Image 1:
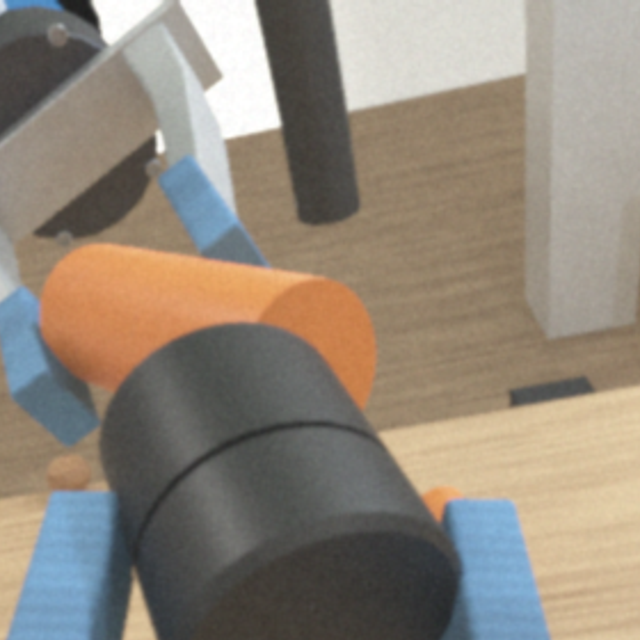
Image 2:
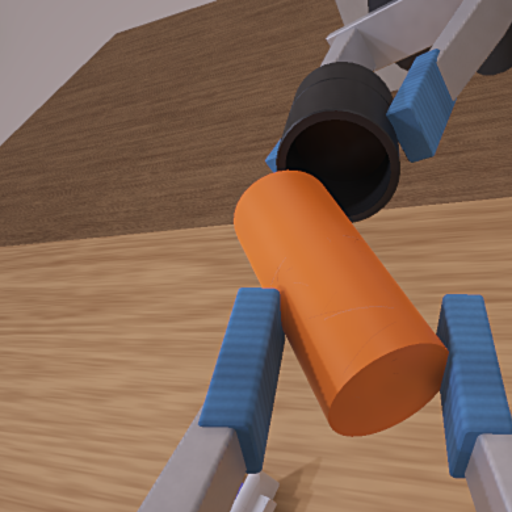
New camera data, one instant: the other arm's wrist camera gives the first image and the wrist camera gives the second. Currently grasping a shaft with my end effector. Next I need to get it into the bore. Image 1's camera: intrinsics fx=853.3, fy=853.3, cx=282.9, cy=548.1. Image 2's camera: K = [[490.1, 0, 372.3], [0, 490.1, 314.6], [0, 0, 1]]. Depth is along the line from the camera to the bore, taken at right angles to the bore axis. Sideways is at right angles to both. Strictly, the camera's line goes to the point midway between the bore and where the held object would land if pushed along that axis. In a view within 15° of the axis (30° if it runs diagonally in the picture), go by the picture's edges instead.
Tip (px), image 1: (311, 372)
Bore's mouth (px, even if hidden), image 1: (223, 433)
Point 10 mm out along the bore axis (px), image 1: (204, 395)
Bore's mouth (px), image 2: (338, 171)
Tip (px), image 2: (283, 216)
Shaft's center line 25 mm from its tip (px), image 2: (316, 269)
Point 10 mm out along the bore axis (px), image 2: (336, 189)
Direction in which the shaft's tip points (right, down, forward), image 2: [-0.44, -0.67, 0.60]
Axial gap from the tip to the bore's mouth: 10.4 mm
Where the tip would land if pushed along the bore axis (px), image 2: (288, 197)
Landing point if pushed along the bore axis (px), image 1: (336, 409)

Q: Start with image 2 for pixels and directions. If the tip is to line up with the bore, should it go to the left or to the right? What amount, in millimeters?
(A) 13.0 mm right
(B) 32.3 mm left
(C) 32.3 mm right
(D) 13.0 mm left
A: A

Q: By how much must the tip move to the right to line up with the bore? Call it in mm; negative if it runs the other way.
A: 13.0

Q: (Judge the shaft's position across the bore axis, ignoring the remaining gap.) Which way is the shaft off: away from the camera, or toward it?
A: away

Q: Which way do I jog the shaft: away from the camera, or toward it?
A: toward

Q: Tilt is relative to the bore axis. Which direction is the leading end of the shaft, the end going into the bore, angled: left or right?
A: left
